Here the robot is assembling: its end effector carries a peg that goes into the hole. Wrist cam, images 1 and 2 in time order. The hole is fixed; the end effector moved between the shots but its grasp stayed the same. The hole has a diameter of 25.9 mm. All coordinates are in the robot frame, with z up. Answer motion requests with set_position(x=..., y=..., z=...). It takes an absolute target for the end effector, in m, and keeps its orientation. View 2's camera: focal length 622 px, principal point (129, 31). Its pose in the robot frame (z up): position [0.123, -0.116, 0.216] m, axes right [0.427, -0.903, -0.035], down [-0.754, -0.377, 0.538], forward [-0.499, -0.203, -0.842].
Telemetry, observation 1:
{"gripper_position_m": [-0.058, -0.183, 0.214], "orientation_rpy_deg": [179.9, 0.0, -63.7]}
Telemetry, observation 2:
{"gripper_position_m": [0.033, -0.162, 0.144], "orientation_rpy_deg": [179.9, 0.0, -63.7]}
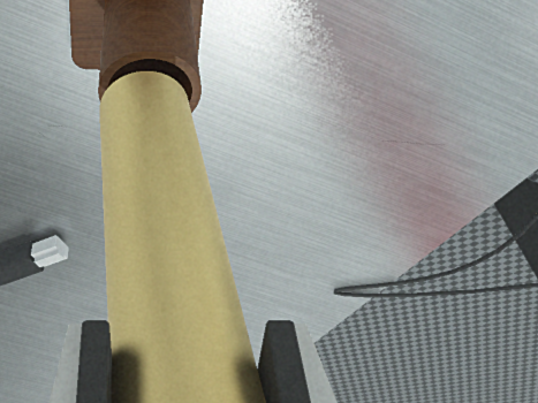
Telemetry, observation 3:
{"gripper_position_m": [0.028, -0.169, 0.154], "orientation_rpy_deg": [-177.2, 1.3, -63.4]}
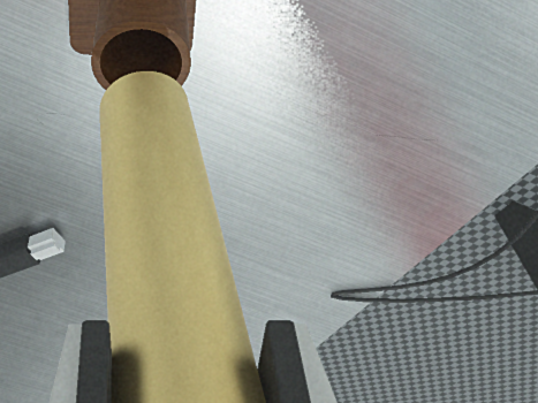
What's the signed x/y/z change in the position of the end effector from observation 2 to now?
[-0.005, -0.007, 0.010]

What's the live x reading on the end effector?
0.028 m

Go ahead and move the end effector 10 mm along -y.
set_position(x=0.028, y=-0.179, z=0.154)
